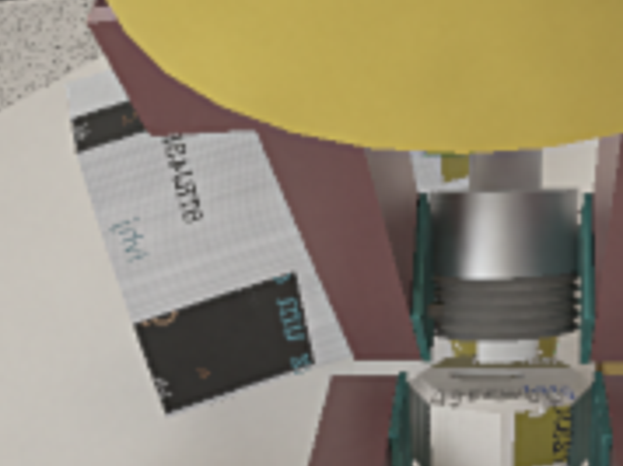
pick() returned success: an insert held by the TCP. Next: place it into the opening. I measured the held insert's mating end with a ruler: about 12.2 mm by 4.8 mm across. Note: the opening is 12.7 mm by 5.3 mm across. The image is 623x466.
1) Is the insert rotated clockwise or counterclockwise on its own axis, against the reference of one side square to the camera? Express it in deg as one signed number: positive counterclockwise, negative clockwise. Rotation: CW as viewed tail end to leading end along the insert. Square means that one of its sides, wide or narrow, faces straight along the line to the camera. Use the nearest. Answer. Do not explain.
28
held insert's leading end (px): [508, 359]
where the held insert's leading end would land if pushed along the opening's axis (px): [508, 373]
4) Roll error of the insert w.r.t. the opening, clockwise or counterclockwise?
counterclockwise
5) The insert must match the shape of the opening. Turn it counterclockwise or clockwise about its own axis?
clockwise
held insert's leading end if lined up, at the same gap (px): [486, 361]
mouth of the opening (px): [486, 375]
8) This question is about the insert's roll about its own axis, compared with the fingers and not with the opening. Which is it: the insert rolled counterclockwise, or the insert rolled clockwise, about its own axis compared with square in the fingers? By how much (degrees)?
counterclockwise, 30 degrees
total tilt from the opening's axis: 4 degrees
